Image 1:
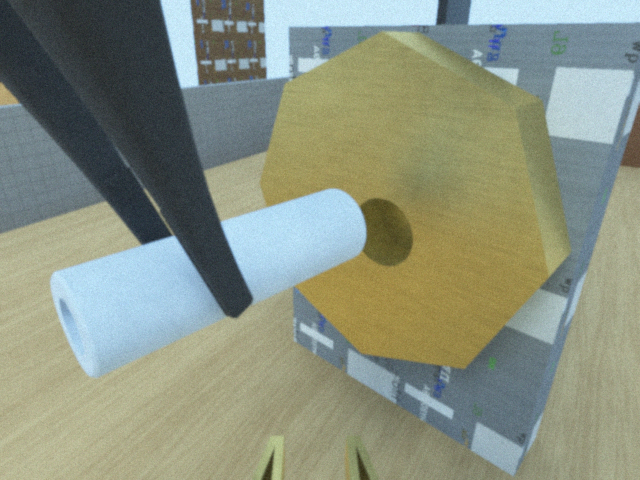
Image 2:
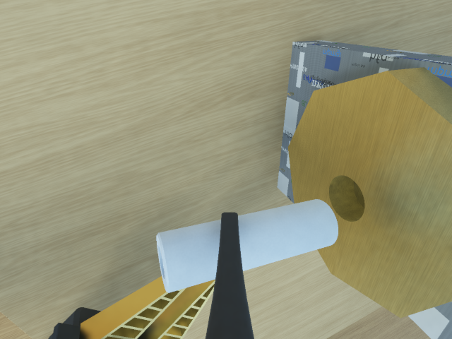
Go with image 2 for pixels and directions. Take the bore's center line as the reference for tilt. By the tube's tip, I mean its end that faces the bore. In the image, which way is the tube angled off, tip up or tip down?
Tip down
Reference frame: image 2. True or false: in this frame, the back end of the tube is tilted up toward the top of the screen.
True
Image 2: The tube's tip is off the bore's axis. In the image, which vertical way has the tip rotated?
Down
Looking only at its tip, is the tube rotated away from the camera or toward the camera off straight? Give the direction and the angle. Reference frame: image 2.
Away from the camera, 2°
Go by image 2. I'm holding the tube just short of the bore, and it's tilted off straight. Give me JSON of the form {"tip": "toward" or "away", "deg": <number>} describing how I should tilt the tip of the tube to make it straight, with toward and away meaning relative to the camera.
{"tip": "toward", "deg": 2}
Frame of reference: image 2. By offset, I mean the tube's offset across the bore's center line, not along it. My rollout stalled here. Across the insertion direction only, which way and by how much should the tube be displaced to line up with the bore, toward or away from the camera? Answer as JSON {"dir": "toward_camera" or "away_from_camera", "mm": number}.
{"dir": "away_from_camera", "mm": 8.6}
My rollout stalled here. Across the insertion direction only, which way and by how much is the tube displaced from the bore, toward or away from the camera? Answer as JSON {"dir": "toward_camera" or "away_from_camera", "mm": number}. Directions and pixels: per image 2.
{"dir": "toward_camera", "mm": 8.6}
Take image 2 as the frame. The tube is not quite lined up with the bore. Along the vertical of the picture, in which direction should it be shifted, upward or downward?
Upward
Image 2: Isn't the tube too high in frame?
No
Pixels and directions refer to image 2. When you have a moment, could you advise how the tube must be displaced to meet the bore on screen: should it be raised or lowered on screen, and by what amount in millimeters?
Raised, 9.4 mm
